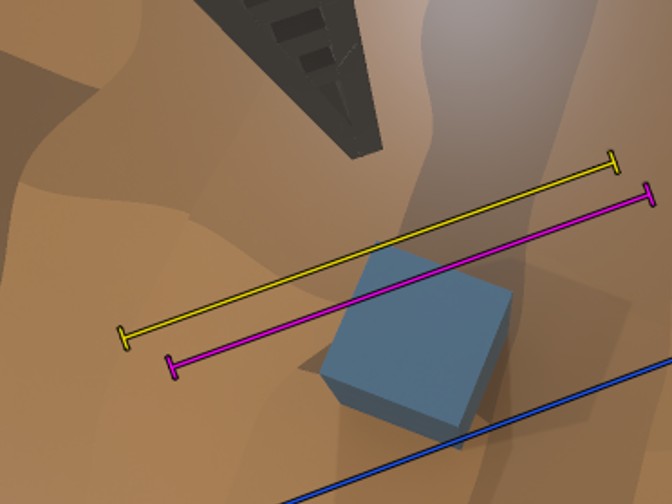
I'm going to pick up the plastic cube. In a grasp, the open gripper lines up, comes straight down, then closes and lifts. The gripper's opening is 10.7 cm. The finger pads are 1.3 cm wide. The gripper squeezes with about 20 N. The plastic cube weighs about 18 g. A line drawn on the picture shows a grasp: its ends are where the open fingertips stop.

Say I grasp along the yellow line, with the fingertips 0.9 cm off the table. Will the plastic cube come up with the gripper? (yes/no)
no
